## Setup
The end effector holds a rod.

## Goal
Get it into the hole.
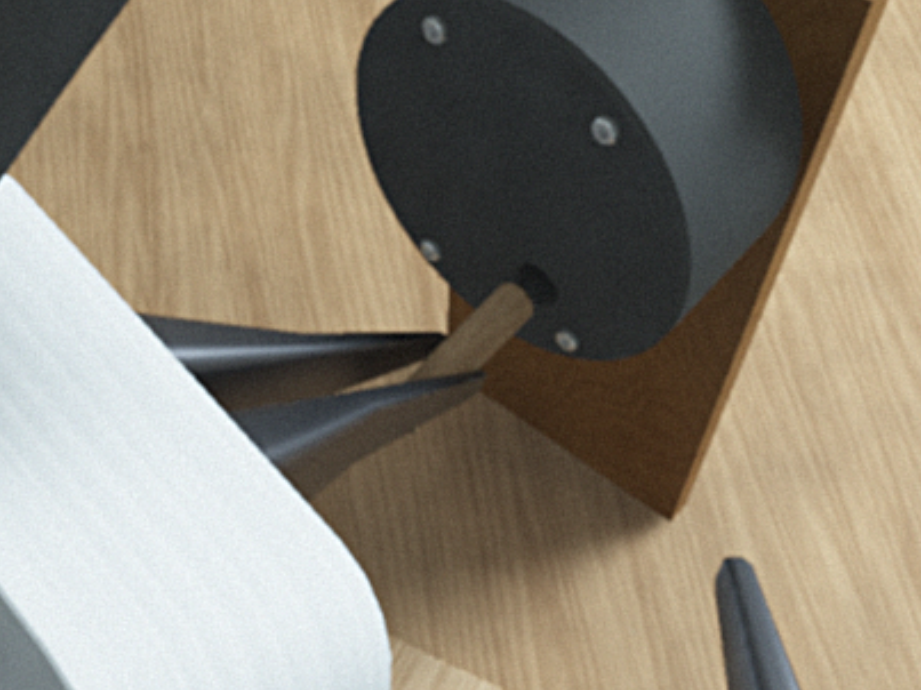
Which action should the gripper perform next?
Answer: It's lined up and straight, so slide it straight in.

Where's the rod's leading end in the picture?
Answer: (520, 297)

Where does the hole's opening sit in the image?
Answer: (536, 285)

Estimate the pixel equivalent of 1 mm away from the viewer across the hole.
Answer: 2.4

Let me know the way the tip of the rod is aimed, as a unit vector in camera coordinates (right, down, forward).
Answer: [0.66, -0.69, 0.30]

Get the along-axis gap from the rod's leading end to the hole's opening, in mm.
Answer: 5.2 mm

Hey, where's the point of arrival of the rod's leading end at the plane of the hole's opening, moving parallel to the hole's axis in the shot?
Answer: (533, 283)
